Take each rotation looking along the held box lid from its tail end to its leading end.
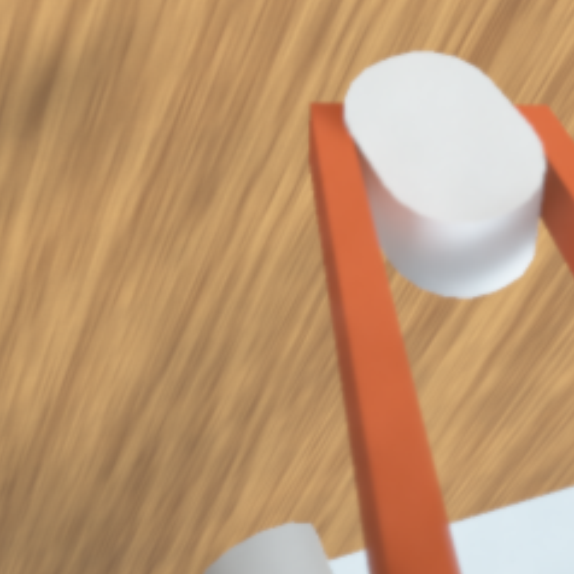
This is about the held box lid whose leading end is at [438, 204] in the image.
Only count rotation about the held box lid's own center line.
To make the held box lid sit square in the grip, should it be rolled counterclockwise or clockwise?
clockwise
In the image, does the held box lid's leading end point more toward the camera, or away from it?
away
